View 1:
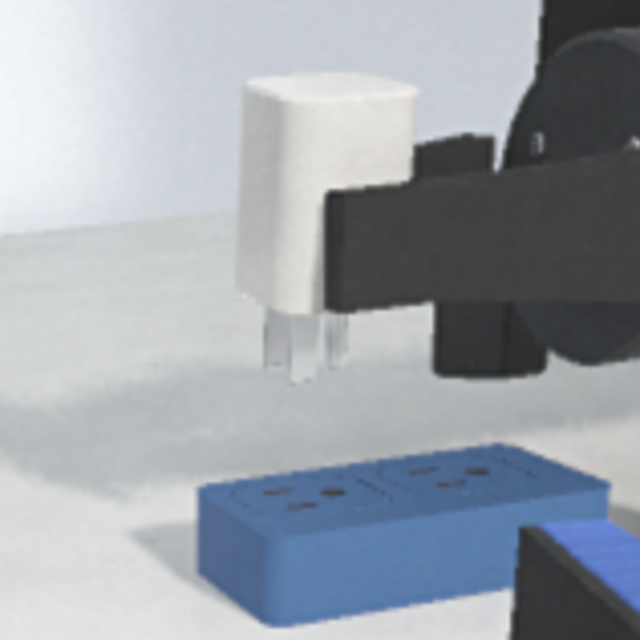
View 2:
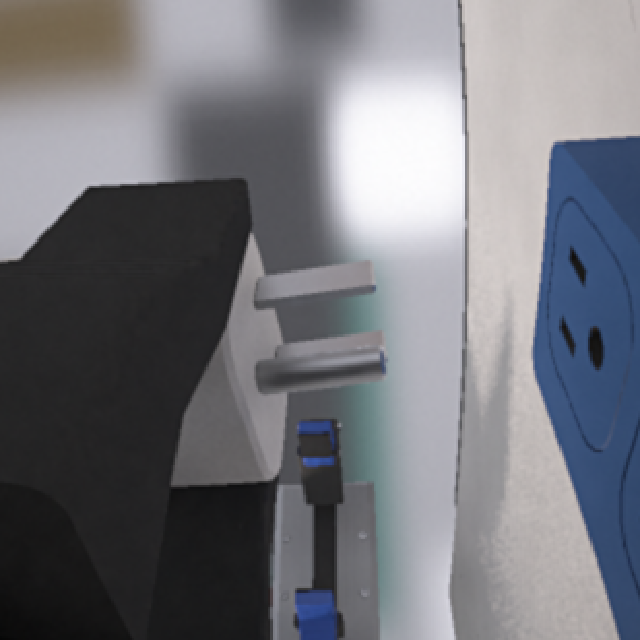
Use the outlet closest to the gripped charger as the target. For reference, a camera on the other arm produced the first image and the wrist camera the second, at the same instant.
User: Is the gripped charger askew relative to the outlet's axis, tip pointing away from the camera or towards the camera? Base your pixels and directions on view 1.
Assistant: away
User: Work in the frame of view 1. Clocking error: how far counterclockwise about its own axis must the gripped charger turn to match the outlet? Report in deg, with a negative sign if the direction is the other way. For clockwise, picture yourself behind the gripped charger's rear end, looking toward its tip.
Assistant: 0
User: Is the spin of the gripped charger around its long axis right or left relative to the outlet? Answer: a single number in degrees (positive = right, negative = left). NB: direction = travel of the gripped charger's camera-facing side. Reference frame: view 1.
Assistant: 0
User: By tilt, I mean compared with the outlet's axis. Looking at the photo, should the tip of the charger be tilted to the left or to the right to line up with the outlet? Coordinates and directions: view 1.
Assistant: To the right.
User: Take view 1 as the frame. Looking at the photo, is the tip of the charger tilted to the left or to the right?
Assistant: To the left.
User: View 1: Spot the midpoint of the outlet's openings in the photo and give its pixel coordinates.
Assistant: (309, 496)
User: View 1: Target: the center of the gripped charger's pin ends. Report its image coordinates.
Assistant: (309, 370)
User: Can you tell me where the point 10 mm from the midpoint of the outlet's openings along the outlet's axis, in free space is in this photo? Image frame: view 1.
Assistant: (310, 453)
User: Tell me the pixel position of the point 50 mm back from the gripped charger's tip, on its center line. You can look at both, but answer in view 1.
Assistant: (325, 131)
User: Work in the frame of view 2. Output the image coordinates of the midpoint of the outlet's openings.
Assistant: (583, 322)
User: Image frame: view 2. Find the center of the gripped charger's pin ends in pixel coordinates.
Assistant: (382, 334)
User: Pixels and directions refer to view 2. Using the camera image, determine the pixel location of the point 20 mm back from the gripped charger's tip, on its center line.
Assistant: (240, 353)
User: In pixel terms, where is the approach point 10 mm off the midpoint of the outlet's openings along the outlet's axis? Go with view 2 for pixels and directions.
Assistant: (516, 330)
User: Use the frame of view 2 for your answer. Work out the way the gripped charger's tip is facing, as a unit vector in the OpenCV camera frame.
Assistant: [0.97, -0.17, -0.15]
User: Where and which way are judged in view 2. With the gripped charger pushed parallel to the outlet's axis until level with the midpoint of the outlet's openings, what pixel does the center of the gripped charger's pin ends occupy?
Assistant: (583, 315)
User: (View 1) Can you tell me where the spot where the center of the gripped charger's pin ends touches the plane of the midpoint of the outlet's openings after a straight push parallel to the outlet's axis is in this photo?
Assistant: (306, 495)
